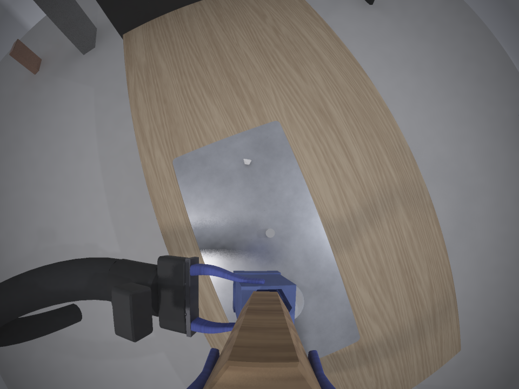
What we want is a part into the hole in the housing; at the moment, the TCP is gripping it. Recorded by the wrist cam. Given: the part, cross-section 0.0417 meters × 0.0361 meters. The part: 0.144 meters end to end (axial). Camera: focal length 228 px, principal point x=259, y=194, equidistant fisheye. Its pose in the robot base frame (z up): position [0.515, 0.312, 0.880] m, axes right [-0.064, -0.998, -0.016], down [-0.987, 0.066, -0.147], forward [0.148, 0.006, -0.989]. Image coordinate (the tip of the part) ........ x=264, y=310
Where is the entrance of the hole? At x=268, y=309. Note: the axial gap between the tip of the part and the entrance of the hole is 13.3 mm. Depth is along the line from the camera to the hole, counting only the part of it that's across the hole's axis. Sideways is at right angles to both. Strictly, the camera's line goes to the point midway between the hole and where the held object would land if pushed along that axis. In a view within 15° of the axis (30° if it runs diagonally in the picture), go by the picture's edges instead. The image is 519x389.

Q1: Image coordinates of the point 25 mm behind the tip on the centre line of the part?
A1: x=264, y=317
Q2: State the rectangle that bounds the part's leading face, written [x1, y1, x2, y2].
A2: [244, 292, 285, 327]
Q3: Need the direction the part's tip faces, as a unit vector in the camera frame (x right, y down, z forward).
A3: [0.03, 0.27, 0.96]
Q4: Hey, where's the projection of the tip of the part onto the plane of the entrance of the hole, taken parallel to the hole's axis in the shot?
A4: x=262, y=305
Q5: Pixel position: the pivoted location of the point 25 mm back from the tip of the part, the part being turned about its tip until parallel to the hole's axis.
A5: x=271, y=320
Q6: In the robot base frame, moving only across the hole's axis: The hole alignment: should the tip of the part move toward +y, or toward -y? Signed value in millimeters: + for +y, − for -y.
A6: -6
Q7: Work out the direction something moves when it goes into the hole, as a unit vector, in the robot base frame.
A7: [0.00, 0.20, -0.98]
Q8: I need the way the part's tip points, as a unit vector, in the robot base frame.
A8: [-0.12, 0.00, -0.99]
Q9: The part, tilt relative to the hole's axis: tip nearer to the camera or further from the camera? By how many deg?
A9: further, 12°
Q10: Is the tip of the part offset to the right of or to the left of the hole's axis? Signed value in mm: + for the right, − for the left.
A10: -4
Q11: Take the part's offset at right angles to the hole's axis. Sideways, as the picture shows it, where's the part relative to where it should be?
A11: Too far left
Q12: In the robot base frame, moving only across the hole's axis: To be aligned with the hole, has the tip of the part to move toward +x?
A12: no
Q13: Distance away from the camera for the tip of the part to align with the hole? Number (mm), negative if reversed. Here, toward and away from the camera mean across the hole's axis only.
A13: 7
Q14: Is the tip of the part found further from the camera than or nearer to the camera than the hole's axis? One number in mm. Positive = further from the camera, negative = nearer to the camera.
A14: -7
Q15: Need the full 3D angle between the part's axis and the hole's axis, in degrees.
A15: 14°
